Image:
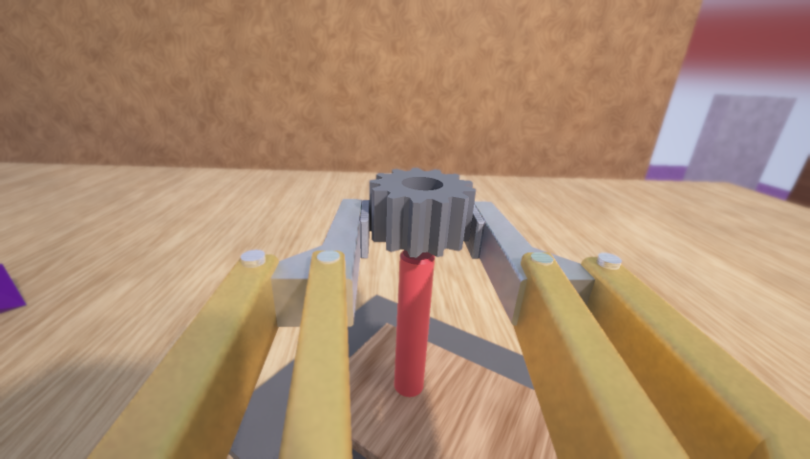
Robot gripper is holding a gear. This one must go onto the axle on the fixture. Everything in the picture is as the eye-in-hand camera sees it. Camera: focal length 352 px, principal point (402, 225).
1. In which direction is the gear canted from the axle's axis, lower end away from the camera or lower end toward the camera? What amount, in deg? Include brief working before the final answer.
Lower end at (419, 232)
10 mm back along its center line: (421, 202)
If it were straight, that would be at (421, 201)
The difference has a component of 0.5 px toward the camera
At about 1.11 px/mm, that's 0.5 / 1.11 = 0.5 mm
Its top leans asin(0.5 / 10) = 3° that way, so its lower end points away from the camera
Answer: 3° away
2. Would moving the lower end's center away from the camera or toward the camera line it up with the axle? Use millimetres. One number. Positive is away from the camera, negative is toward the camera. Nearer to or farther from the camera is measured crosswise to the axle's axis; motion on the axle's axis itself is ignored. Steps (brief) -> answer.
Lower end at (419, 232), axle at (417, 253)
Gap along the axis ≈ 7.4 mm
Pushed straight on, it lands at (417, 253)
Its miss has a component of 0.2 px toward the camera
Scale that way ≈ 1.46 px/mm
Offset = 0.2 / 1.46 = 0.1 mm
Answer: 0.1
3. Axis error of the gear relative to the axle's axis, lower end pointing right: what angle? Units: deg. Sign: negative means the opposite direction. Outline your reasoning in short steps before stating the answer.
Lower end at (419, 232)
10 mm back along its center line: (421, 202)
If it were straight, that would be at (421, 201)
The difference has a component of 0.1 px right
At about 3.35 px/mm, that's 0.1 / 3.35 = 0.0 mm
Its top leans asin(0.0 / 10) = 0° that way
Answer: 0
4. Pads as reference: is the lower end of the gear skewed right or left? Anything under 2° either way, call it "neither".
neither
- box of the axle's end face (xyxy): [403, 246, 432, 260]
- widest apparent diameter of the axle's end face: 29 px
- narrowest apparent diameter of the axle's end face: 14 px
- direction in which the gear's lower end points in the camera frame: [-0.04, 0.90, 0.43]
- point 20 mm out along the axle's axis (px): (421, 193)
